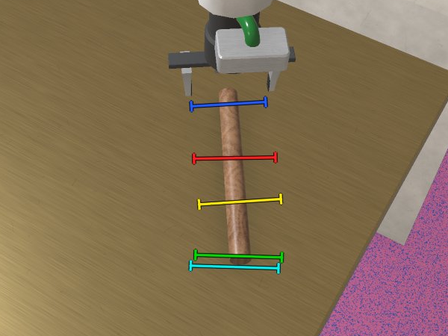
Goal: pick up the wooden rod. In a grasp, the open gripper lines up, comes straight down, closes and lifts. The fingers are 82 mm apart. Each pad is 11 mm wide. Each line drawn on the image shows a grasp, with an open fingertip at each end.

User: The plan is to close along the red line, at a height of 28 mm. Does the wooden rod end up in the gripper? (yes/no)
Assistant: no
